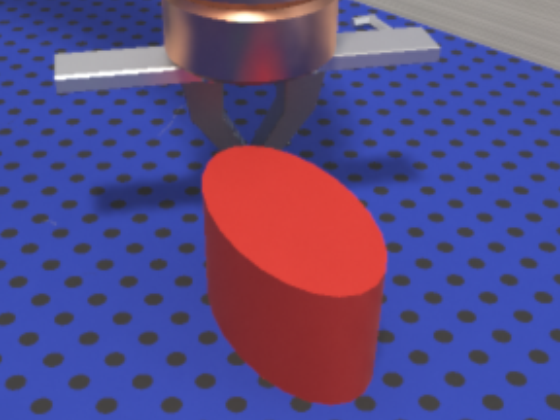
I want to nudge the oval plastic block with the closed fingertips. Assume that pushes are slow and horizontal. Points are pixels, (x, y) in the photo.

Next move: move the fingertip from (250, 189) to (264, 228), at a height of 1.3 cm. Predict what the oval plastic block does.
It slides along with almost no turn.
